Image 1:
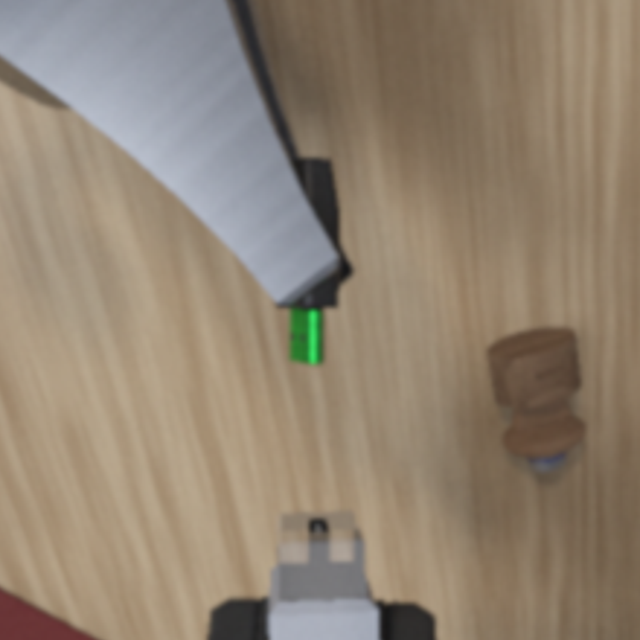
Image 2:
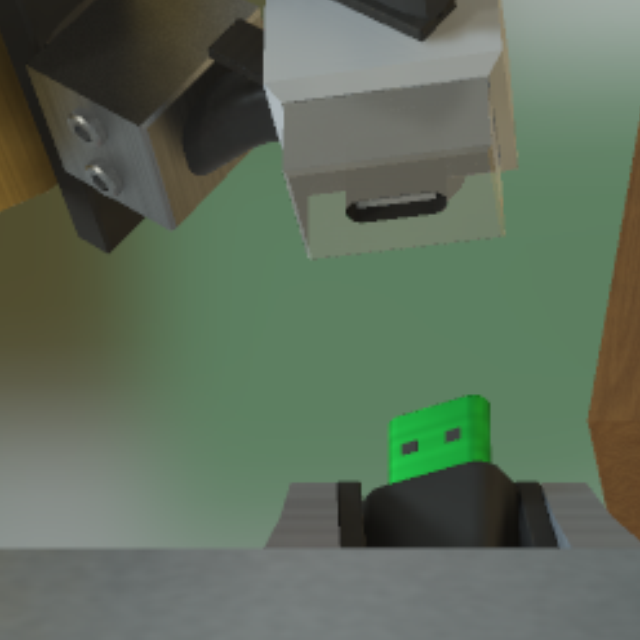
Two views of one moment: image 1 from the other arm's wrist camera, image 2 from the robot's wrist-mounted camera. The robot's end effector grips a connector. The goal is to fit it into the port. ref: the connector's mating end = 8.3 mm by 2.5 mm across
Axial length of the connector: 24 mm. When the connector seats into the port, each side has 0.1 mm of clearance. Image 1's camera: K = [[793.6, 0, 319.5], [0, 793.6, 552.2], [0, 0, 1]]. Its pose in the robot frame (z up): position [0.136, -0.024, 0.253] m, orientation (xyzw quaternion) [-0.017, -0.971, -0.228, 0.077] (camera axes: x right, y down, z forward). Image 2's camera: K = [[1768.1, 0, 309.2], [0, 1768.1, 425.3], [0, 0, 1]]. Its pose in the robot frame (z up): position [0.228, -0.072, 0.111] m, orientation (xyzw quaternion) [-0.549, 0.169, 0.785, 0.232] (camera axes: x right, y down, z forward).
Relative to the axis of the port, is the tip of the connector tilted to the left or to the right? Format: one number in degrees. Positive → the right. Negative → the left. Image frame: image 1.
-2
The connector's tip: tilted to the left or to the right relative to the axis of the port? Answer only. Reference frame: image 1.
Left
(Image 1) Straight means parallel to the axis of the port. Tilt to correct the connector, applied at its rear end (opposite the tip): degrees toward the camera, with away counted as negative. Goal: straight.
-2°
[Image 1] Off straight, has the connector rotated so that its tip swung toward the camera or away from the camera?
Away from the camera
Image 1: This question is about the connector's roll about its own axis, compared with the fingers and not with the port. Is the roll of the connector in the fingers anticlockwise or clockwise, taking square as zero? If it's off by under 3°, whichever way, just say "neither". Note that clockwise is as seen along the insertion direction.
Anticlockwise
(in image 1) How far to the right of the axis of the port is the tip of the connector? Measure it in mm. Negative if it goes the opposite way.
-1.0
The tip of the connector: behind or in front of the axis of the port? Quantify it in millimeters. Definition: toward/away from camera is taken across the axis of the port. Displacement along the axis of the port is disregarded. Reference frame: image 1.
Behind, 2.9 mm
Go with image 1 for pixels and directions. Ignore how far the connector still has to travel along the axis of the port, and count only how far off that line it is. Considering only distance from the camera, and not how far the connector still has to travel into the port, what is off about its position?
It is too far from the camera
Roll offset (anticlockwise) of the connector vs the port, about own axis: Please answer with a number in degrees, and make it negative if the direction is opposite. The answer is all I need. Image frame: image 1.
21
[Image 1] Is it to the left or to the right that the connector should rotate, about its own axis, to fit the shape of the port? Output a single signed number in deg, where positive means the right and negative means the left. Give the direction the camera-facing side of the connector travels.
-21
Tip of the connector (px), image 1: [306, 362]
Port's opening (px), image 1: [318, 525]
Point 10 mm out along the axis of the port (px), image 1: [316, 453]
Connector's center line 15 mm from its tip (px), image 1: [306, 243]
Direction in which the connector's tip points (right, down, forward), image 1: [-0.01, 0.95, 0.31]
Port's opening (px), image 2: [396, 207]
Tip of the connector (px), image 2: [438, 412]
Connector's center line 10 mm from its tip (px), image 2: [439, 527]
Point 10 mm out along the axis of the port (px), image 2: [399, 300]
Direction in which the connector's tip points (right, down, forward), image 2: [0.03, -0.84, 0.54]
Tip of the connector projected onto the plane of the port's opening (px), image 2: [429, 195]
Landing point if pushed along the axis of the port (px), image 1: [310, 520]
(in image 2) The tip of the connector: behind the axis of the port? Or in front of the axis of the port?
In front
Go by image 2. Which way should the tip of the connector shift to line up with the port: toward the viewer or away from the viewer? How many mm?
Away, 1.3 mm
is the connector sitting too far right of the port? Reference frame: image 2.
yes
